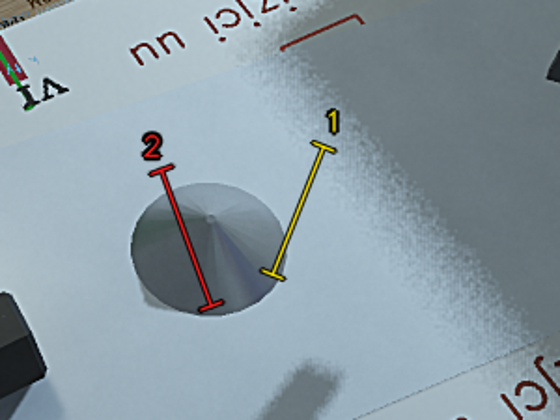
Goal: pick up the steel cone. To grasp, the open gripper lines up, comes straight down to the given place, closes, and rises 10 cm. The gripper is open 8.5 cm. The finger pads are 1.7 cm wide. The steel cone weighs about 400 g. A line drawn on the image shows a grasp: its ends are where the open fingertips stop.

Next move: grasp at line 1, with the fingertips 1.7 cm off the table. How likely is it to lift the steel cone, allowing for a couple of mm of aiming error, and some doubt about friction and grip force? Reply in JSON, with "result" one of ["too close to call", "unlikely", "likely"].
{"result": "unlikely"}
